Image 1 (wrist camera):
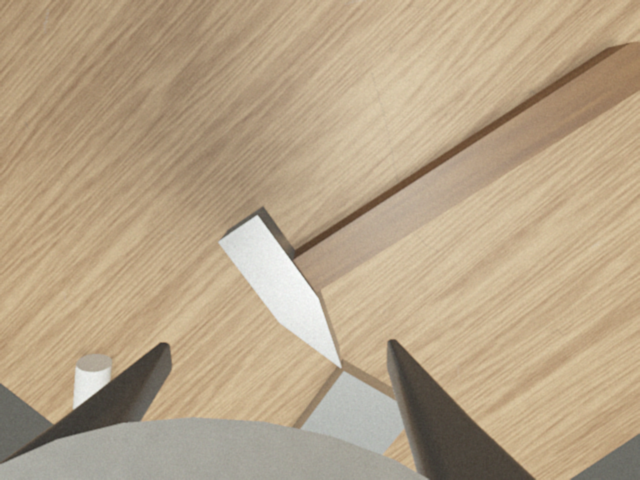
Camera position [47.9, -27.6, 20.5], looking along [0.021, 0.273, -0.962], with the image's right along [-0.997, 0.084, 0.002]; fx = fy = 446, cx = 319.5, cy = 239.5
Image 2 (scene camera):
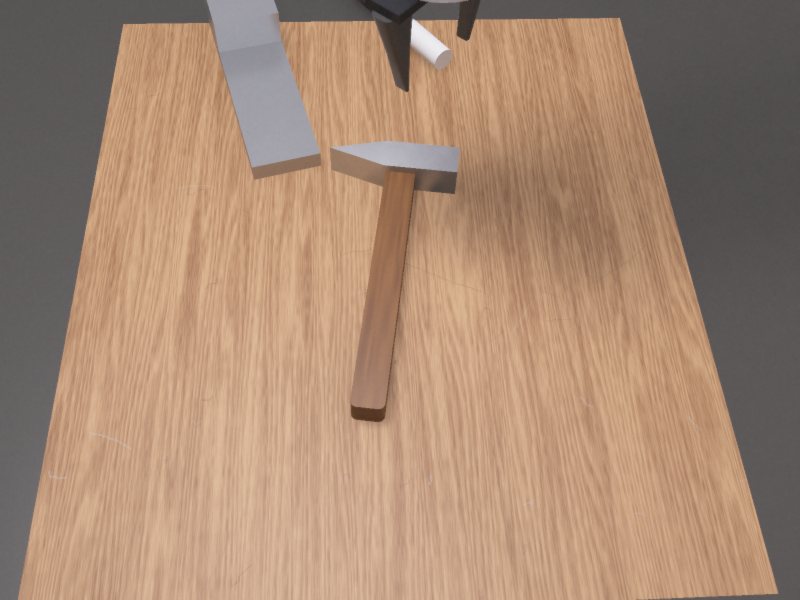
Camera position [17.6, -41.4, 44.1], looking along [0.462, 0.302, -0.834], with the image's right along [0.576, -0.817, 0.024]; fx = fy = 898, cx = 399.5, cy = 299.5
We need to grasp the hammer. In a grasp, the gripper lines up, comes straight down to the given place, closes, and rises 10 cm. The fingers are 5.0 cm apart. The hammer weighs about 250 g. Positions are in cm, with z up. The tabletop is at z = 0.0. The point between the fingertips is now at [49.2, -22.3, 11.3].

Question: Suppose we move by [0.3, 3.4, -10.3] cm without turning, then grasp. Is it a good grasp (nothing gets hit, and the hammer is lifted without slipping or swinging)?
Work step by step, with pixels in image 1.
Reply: Open fingertips: [246, 306] and [352, 305]
Their height above the table: 1.0 cm
Way in: clear.
The fingers overlap it by 1.0 cm from their tips.
Width at the pads: 2.4 cm
Once gripped, the pads press on it about 10° from head-on.
Weight: about 250 g
Center of mass: [303, 267], 1.9 cm horizontally from the middle of where it's gripped
The pads can hold that.
Answer: Yes.

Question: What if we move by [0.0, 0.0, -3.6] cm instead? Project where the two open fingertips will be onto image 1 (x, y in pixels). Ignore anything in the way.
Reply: [208, 294] and [369, 292]

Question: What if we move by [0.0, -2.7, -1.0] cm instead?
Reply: [165, 232] and [375, 229]
